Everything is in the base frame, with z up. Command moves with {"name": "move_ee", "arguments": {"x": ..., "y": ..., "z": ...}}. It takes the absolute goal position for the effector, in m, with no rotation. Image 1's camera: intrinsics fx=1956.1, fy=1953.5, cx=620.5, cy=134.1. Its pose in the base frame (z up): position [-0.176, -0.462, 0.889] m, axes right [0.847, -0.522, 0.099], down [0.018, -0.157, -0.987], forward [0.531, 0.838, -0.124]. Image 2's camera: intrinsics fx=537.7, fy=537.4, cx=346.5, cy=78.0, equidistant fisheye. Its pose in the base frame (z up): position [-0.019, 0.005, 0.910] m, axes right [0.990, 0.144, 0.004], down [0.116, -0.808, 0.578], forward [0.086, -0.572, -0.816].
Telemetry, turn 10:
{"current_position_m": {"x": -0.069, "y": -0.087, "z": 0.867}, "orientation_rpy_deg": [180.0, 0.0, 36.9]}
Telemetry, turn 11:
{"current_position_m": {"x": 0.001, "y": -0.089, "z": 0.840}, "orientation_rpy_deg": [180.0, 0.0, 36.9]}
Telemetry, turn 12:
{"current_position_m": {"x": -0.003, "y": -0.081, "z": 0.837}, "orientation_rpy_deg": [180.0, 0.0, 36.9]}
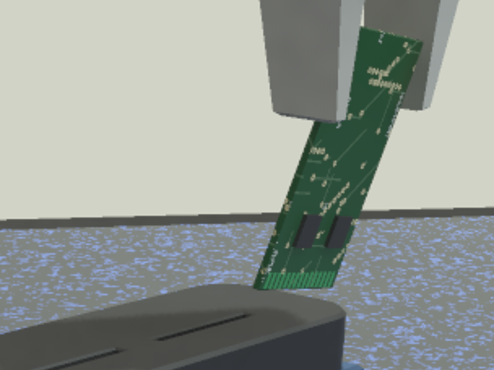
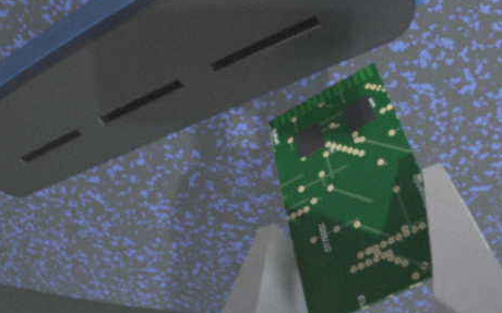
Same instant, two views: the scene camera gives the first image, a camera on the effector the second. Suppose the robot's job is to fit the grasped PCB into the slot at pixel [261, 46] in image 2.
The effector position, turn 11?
{"x": 0.001, "y": -0.089, "z": 0.840}

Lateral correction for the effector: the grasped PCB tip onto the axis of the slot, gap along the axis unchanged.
{"name": "move_ee", "arguments": {"x": -0.020, "y": -0.074, "z": 0.837}}

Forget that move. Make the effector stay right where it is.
{"name": "move_ee", "arguments": {"x": -0.003, "y": -0.081, "z": 0.837}}
